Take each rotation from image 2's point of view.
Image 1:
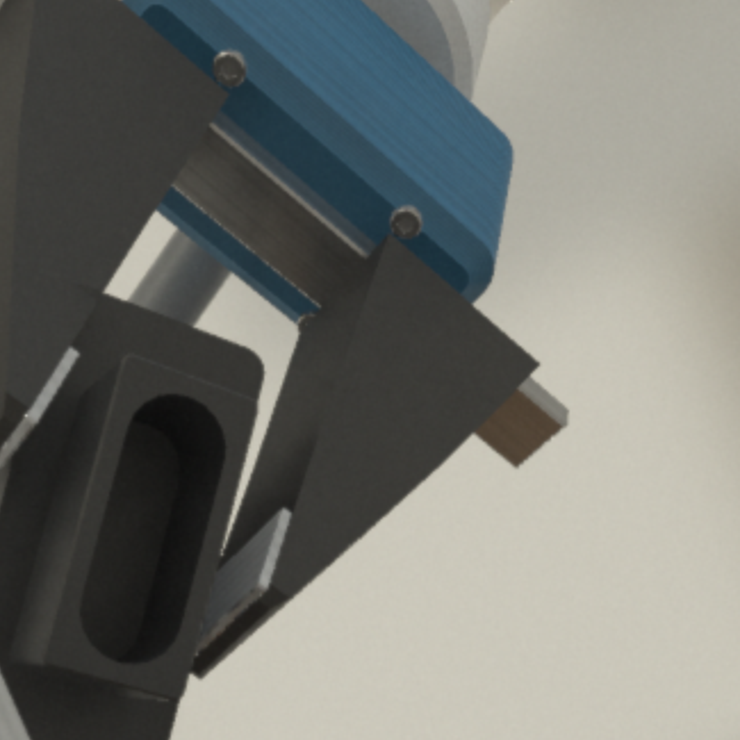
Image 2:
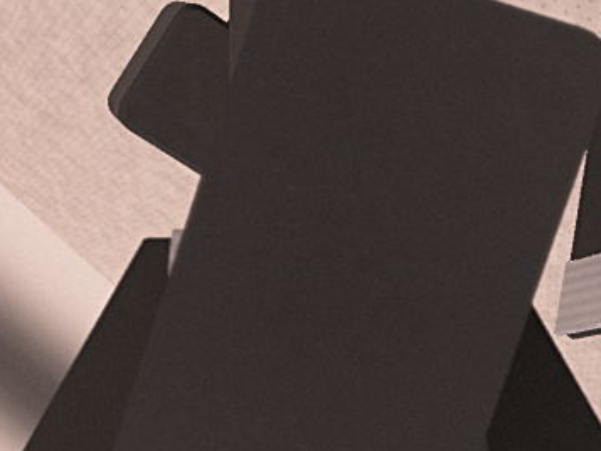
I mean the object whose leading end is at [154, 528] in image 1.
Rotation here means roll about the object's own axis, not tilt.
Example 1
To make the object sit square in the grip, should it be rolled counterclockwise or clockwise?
Counterclockwise

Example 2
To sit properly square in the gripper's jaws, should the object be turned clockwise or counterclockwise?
Counterclockwise
